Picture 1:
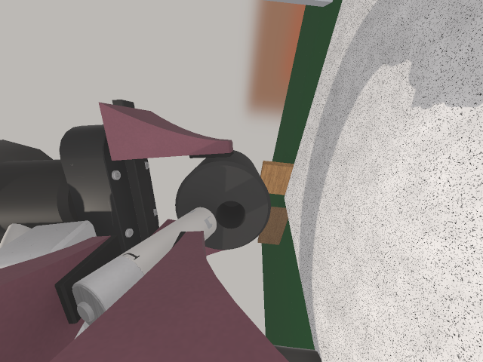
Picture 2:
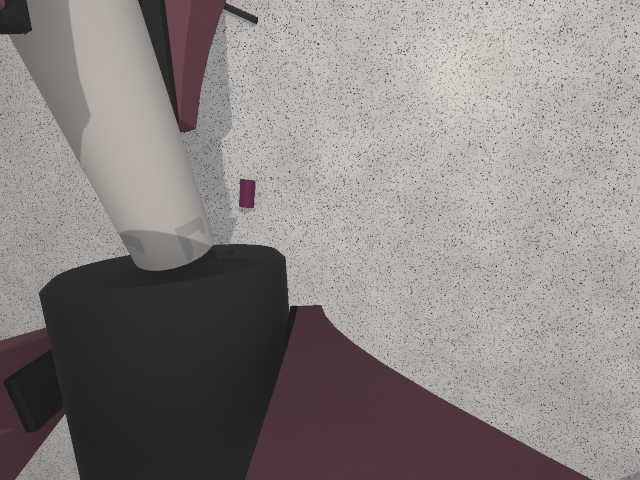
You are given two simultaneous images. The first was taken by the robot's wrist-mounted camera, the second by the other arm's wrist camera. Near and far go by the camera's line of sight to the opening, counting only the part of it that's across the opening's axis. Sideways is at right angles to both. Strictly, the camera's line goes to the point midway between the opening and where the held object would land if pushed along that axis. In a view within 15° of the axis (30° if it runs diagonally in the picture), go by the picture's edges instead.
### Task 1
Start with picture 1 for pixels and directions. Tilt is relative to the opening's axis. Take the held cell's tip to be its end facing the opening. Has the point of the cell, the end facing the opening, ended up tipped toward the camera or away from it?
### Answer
Toward the camera
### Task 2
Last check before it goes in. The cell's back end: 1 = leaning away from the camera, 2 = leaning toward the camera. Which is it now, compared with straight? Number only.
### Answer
1
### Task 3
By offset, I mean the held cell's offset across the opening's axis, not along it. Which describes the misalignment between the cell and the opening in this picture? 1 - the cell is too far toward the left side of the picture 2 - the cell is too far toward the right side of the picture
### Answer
1
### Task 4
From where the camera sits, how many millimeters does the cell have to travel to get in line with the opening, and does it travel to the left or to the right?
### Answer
12 mm, to the right
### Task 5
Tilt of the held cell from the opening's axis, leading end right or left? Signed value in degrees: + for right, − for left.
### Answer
24
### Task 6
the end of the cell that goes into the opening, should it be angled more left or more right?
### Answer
left
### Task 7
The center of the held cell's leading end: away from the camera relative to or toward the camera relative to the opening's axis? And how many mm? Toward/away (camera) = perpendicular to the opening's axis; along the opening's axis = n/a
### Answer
away, 4 mm
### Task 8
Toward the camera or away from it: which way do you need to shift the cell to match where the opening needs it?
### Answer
Toward
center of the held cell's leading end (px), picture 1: (203, 221)
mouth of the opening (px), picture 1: (230, 215)
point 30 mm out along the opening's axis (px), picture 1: (229, 252)
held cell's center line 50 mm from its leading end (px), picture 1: (89, 309)
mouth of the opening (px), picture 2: (203, 255)
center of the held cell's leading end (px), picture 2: (176, 249)
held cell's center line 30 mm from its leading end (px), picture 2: (97, 62)
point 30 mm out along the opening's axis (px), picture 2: (189, 127)
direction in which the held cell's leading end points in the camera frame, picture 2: [0.05, 0.84, 0.55]
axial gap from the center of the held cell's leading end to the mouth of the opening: 4 mm
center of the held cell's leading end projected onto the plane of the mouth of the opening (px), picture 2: (179, 267)
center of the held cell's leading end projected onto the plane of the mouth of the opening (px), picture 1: (204, 217)
